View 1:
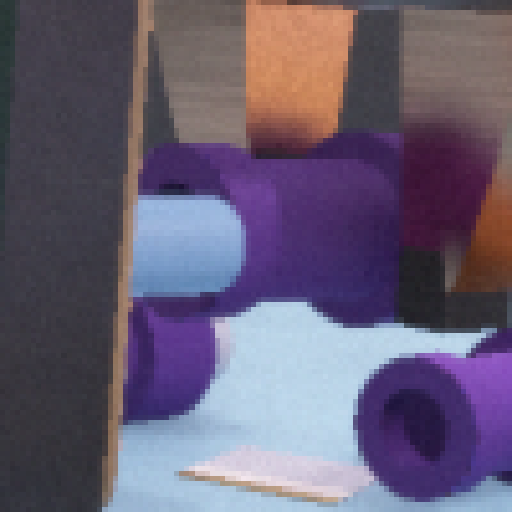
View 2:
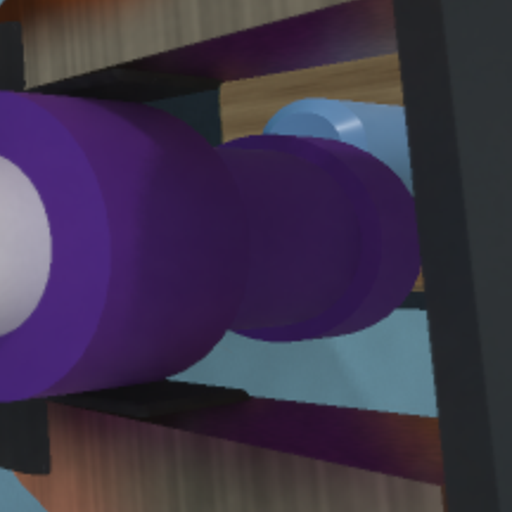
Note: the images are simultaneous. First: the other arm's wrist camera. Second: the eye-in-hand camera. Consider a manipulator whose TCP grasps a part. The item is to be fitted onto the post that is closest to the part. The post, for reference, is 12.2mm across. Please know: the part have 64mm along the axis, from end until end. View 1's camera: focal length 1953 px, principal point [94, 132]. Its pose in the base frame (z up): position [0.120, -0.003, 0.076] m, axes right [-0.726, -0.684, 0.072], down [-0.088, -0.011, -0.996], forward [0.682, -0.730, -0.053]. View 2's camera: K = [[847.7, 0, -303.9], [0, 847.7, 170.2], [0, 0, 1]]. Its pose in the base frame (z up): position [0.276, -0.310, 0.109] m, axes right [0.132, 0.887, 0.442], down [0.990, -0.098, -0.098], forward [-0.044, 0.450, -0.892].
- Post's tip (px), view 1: [221, 244]
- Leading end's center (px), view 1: [173, 231]
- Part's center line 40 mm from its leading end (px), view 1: [375, 228]
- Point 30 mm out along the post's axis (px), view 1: [377, 241]
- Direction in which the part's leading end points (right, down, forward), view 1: [-0.77, -0.02, -0.64]
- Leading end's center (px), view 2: [305, 236]
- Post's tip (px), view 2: [301, 147]
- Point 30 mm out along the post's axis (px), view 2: [138, 138]
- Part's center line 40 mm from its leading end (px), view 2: [71, 241]
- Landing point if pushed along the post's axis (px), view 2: [312, 236]
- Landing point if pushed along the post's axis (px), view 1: [164, 231]
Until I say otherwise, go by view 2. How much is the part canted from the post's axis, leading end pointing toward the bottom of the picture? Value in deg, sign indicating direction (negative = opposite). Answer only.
0
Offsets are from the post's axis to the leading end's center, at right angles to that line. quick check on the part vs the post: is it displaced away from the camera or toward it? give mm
toward the camera, 1 mm
